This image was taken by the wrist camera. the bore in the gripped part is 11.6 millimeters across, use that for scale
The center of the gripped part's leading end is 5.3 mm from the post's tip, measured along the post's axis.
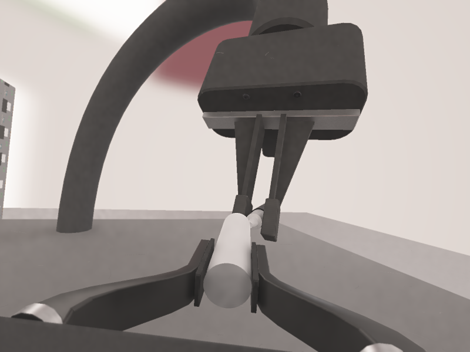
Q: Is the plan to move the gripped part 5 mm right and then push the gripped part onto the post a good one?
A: No. Swing the gripped part's tail end 14° left and 9° up in the image, pivoting on its leading end. Then make that move, and slide it straight on.
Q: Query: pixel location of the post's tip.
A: (249, 225)
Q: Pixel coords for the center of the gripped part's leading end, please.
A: (236, 225)
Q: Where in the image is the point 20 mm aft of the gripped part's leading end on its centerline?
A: (233, 243)
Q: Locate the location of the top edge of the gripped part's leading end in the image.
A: (236, 212)
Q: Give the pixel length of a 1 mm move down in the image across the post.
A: 1.9
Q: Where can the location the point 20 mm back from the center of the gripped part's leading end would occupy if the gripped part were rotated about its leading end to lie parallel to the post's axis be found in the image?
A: (222, 235)
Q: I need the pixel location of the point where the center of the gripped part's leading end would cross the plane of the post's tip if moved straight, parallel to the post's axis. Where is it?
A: (239, 223)
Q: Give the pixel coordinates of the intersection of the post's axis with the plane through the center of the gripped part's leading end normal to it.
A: (247, 227)
